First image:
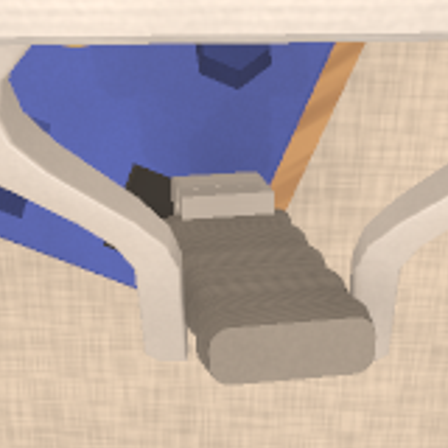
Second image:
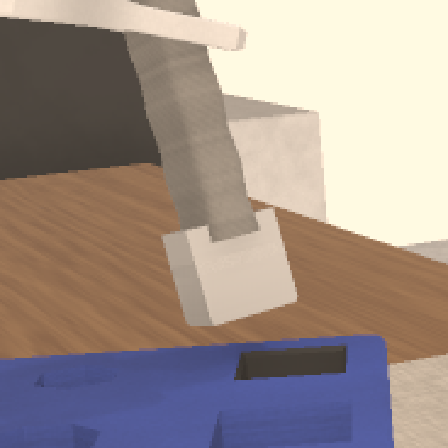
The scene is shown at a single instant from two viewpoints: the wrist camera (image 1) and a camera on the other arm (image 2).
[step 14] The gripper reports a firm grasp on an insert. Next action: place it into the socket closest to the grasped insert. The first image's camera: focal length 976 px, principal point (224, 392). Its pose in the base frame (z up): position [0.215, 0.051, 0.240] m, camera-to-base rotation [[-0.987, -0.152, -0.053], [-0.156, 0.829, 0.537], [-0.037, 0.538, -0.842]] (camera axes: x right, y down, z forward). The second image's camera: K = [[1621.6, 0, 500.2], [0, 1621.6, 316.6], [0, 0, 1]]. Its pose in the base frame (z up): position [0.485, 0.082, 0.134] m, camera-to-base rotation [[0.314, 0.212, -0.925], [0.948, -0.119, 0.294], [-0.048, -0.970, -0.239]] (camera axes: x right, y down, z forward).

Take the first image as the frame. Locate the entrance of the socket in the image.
(162, 222)
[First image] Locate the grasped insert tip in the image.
(215, 215)
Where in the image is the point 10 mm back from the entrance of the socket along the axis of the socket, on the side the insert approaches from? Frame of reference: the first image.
(157, 243)
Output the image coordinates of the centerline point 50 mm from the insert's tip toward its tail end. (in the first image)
(267, 306)
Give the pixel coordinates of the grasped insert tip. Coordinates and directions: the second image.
(242, 313)
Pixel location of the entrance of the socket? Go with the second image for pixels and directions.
(292, 361)
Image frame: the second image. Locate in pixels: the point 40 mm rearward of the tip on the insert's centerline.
(178, 87)
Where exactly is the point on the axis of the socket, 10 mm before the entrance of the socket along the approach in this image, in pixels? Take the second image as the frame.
(287, 304)
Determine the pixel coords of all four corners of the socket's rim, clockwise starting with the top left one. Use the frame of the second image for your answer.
(245, 352), (341, 346), (341, 371), (239, 378)
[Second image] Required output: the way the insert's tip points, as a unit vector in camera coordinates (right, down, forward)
[0.25, 0.96, 0.12]
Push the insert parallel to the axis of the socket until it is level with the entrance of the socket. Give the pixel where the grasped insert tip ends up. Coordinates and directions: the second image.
(245, 353)
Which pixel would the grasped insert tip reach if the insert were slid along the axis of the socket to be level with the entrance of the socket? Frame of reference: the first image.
(216, 201)
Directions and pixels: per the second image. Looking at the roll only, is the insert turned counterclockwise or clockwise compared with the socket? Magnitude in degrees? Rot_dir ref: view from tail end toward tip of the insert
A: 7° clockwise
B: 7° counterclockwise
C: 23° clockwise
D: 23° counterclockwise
D
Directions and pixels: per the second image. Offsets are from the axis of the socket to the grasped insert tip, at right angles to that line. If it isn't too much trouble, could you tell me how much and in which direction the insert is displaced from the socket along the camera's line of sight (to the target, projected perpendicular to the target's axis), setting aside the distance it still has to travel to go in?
9 mm away from the camera
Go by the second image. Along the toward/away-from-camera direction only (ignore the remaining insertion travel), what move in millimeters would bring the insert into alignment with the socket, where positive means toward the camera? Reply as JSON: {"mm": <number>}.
{"mm": 9}
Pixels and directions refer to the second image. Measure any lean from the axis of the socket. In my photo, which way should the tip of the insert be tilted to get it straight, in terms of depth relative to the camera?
Away from the camera
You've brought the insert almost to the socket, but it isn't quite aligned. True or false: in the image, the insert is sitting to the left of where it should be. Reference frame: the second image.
True
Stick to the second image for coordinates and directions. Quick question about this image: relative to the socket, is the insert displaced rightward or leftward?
It's displaced leftward.
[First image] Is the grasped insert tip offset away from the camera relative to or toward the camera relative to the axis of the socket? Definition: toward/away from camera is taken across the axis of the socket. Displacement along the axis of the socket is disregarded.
Toward
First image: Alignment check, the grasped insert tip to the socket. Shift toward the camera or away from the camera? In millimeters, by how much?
Away, 6 mm
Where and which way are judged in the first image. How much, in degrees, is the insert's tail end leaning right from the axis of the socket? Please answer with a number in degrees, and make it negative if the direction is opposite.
+9
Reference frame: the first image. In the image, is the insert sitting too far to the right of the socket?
Yes
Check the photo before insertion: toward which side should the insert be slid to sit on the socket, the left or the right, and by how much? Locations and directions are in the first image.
The left, 10 mm
